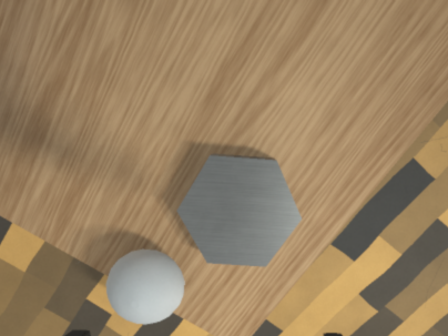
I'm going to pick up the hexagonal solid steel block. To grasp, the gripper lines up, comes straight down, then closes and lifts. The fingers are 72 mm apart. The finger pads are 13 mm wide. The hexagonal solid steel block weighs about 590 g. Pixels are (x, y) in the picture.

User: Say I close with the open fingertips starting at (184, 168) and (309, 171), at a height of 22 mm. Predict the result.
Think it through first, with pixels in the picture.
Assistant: Way in: clear.
Between the pads: nothing. They close 3 mm short of it.
Answer: The fingers miss it, and close on air.
